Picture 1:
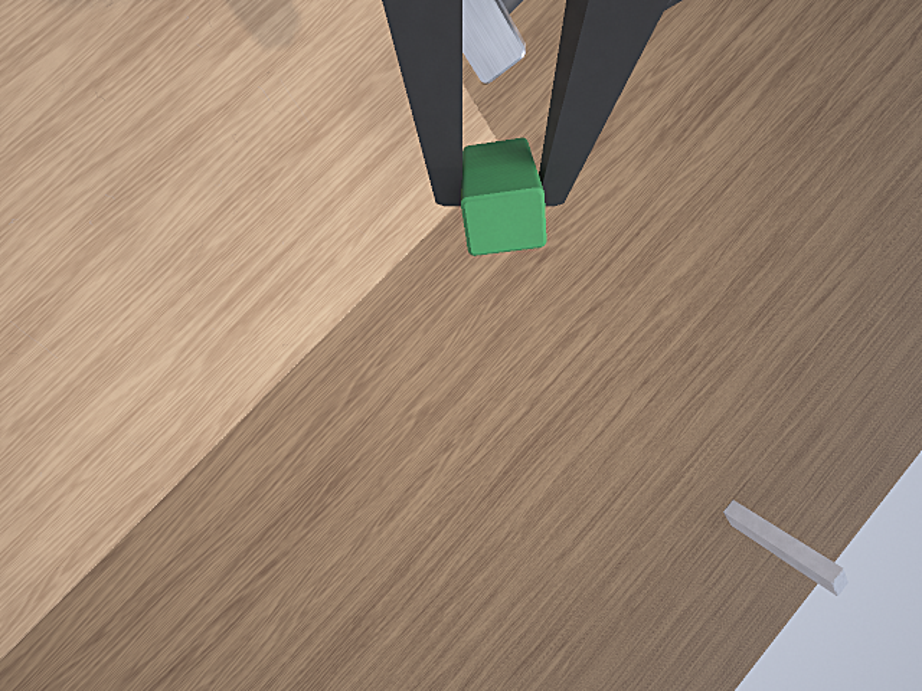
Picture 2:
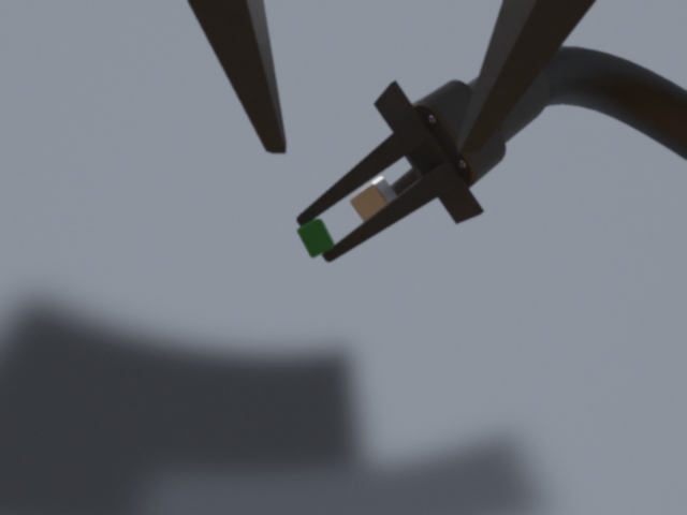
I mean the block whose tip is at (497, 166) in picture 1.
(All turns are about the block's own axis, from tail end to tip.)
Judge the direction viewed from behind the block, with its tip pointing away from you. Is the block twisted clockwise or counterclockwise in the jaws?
counterclockwise

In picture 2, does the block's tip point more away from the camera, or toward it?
toward

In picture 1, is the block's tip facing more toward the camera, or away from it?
away

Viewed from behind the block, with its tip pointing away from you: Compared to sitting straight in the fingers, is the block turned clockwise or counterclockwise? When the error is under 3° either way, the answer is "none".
counterclockwise

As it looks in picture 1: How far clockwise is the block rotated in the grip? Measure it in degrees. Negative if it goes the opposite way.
-8
